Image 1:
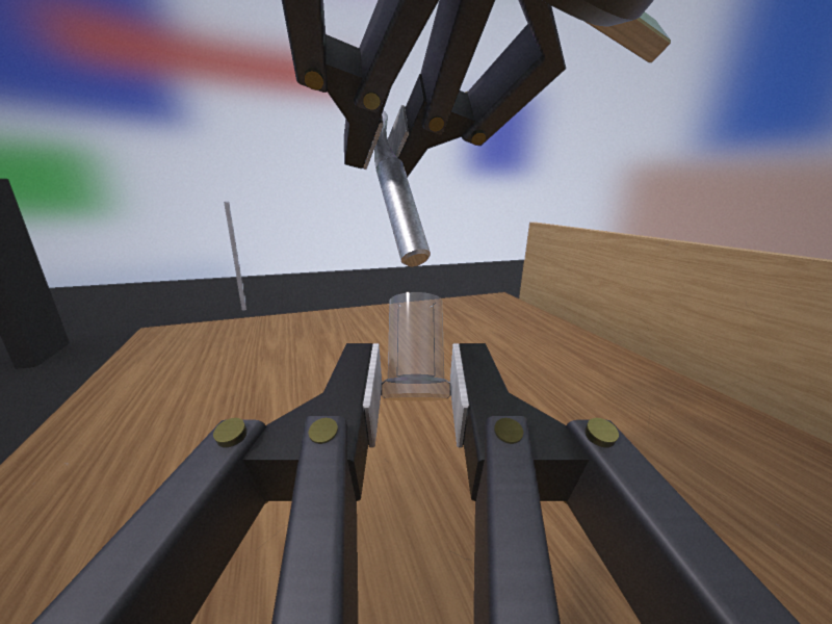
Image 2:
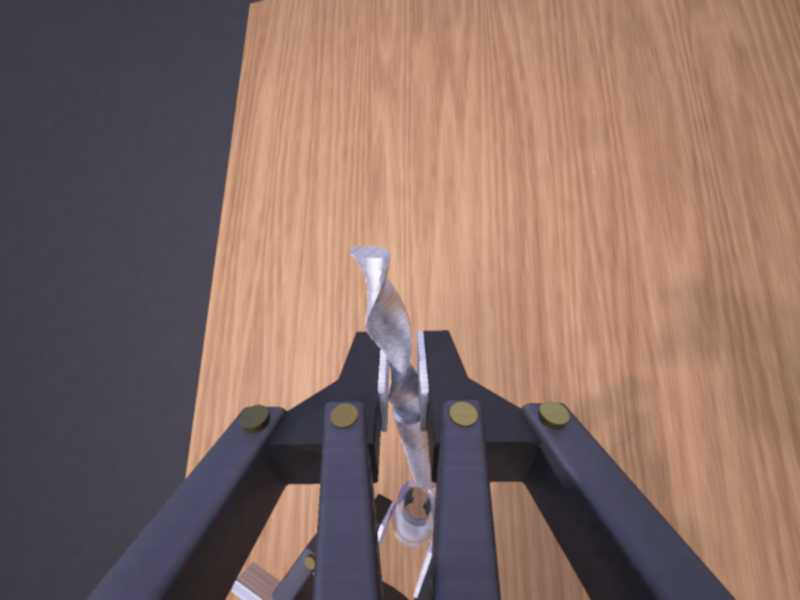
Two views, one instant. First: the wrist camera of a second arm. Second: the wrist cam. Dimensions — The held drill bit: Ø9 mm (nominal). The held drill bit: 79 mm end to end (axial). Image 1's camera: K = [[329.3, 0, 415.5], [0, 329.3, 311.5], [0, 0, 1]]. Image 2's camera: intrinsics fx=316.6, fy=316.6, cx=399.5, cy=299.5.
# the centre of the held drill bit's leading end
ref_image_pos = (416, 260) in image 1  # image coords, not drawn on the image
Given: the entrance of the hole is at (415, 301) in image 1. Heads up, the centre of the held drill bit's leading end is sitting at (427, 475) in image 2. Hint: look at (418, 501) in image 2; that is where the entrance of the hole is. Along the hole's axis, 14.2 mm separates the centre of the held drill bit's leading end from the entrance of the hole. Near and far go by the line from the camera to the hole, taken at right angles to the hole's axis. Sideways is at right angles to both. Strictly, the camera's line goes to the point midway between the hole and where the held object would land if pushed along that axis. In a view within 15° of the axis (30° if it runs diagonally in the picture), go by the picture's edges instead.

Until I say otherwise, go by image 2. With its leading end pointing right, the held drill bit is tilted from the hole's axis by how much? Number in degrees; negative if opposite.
+14.5

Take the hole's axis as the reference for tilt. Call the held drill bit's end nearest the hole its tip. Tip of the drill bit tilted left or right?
Right

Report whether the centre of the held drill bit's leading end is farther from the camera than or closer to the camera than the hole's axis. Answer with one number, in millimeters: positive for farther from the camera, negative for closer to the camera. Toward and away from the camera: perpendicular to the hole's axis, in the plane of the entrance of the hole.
+4

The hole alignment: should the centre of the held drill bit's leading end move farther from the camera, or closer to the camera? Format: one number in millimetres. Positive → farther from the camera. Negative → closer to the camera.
-4

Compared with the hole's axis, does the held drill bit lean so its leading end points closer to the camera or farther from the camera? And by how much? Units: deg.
2.4° closer

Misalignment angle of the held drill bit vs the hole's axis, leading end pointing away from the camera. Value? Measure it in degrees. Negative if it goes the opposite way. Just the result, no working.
-2.4

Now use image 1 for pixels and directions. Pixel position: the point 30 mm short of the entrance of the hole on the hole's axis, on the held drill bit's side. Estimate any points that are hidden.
(415, 206)

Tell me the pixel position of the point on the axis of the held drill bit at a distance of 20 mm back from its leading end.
(400, 204)

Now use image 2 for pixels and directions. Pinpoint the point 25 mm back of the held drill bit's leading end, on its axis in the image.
(415, 430)

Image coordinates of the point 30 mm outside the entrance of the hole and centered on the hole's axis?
(428, 467)

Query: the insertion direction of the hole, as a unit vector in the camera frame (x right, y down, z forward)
[-0.05, 0.74, 0.67]

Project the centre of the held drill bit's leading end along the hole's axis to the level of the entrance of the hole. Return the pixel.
(423, 490)

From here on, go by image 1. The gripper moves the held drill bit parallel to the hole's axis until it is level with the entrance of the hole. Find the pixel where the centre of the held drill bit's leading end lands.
(416, 306)

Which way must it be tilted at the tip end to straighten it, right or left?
left

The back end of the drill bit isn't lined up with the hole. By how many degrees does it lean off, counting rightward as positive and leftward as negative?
-14.6°
